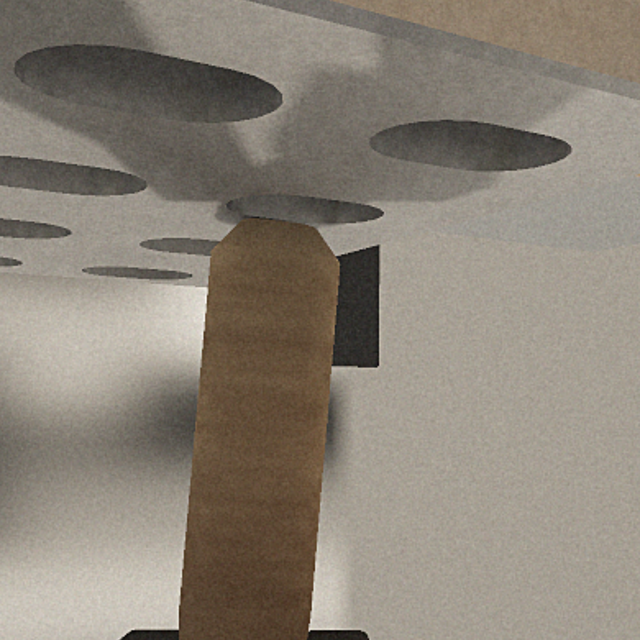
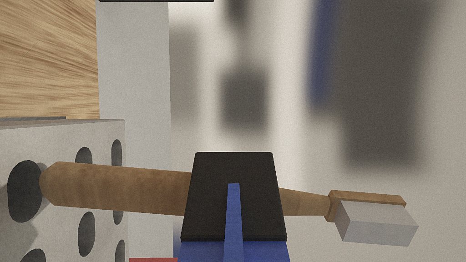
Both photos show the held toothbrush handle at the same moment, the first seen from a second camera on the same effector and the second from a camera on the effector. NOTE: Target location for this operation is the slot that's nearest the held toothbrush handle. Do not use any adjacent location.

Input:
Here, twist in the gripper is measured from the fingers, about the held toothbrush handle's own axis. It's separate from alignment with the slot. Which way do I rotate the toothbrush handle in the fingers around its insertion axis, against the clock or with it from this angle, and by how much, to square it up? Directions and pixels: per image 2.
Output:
Against the clock, 11°

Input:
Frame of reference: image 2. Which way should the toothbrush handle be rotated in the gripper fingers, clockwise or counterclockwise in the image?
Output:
Counterclockwise

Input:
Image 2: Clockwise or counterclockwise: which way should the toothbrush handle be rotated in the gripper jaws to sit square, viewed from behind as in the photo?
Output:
Counterclockwise

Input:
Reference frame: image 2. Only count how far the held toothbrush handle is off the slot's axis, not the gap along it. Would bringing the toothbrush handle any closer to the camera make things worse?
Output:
No

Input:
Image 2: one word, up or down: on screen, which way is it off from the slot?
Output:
up

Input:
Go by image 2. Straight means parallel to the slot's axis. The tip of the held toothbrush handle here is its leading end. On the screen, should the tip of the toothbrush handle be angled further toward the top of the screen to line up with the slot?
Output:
No

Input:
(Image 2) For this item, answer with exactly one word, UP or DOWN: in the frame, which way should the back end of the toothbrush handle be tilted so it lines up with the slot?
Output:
UP

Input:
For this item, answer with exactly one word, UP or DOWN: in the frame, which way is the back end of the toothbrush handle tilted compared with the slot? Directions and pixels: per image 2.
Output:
DOWN

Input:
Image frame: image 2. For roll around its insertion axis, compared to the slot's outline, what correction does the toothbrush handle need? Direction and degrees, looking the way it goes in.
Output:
Clockwise 22°

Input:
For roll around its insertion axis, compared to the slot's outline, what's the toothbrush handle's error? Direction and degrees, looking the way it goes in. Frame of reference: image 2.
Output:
Counterclockwise 22°
